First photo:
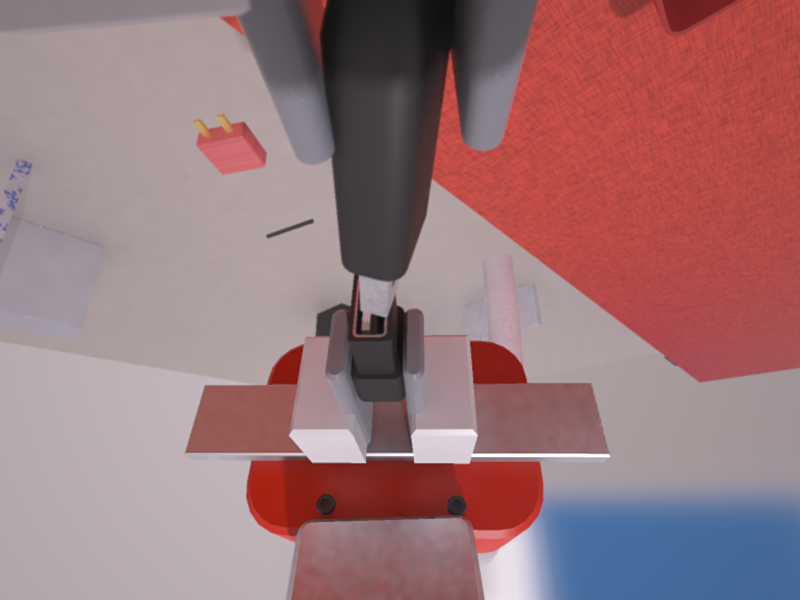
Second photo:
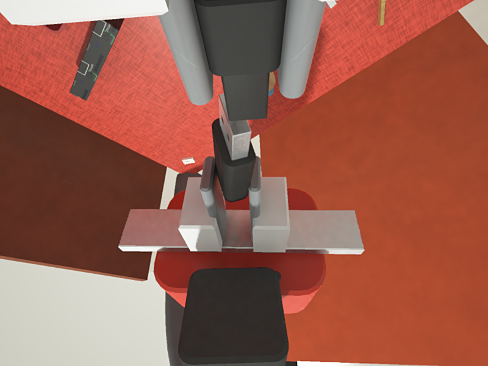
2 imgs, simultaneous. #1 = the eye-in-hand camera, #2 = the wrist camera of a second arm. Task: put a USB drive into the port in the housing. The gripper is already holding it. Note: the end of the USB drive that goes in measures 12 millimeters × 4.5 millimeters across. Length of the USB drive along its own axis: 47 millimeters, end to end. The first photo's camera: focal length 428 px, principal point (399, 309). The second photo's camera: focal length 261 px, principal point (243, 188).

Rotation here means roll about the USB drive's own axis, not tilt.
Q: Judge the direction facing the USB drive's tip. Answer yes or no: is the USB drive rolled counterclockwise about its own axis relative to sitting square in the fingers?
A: yes

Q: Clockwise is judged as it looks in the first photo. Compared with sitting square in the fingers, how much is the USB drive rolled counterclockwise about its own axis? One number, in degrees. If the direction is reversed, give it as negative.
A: -18.4

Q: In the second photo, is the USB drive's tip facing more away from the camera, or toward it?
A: toward

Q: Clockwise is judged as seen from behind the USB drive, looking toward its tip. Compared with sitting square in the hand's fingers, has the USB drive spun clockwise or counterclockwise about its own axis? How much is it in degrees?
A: 18.4° clockwise
